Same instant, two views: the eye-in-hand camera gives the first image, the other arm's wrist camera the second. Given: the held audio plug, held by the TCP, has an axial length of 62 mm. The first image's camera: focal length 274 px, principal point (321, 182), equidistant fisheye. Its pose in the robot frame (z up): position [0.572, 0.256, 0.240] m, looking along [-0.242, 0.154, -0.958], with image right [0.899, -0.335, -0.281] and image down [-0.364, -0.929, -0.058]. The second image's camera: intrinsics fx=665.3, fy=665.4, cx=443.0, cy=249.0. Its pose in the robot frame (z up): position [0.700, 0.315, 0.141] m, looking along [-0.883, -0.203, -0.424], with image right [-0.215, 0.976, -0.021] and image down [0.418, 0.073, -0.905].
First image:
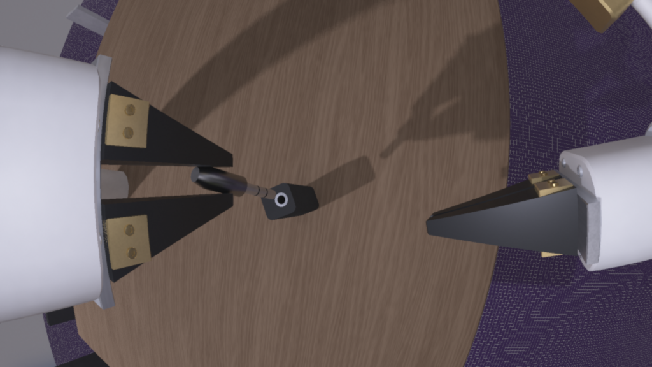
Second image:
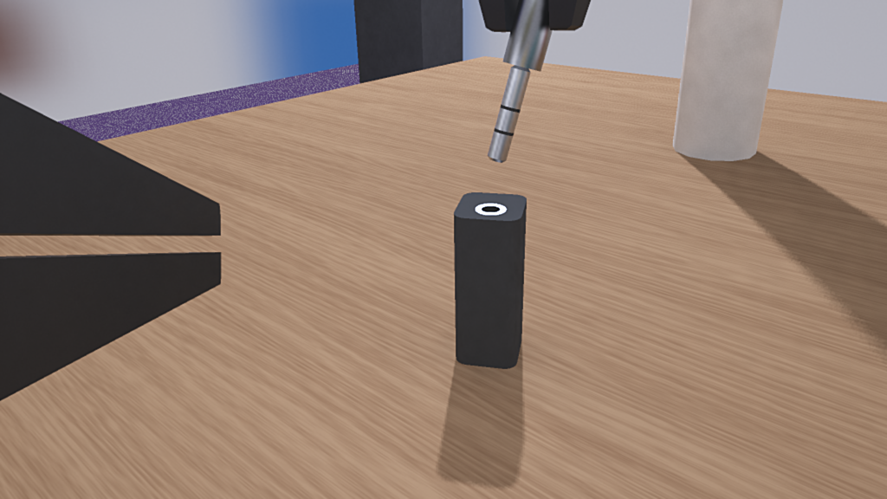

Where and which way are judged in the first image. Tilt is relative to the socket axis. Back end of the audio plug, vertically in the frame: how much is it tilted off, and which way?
8°, up
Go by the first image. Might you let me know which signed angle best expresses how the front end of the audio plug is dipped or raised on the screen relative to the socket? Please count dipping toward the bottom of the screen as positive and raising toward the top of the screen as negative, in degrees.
+8°
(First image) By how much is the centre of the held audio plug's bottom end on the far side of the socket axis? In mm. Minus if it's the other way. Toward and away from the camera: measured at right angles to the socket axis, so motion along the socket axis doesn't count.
-2
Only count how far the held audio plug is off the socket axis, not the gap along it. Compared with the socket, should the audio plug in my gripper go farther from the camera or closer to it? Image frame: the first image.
It should go farther from the camera.
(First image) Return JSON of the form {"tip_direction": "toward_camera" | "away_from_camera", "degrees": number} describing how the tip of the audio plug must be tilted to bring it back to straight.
{"tip_direction": "away_from_camera", "degrees": 15}
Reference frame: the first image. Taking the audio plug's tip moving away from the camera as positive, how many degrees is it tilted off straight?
-15°
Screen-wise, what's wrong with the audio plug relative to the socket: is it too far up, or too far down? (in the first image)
It's too far up on the screen.
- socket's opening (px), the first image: (281, 199)
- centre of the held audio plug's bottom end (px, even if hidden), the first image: (273, 194)
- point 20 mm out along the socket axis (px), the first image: (268, 199)
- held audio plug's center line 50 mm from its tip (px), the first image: (213, 179)
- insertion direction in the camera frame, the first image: [0.28, 0.06, 0.96]
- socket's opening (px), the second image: (490, 209)
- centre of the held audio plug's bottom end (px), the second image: (496, 160)
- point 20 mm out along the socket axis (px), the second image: (491, 152)
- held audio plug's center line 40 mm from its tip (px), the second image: (530, 33)
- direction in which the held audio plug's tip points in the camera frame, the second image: [-0.24, 0.93, 0.29]
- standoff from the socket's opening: 18 mm
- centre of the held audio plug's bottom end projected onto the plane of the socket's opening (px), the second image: (495, 213)
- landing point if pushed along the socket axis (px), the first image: (284, 195)
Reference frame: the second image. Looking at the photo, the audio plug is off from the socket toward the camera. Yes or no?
Yes
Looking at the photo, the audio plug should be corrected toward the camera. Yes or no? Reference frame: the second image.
No
